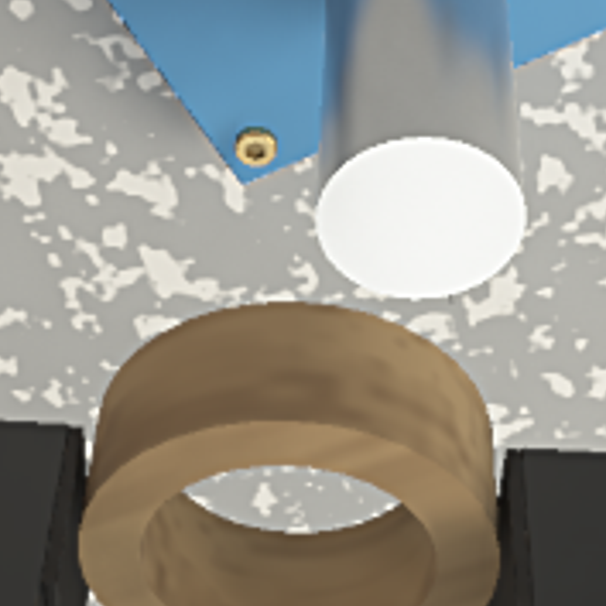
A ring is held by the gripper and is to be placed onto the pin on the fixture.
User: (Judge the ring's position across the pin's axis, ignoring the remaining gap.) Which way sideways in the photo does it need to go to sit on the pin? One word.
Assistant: right

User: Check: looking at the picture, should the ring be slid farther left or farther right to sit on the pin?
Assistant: Farther right

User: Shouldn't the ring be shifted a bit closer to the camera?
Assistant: No

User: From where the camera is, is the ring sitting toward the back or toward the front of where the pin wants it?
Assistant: front
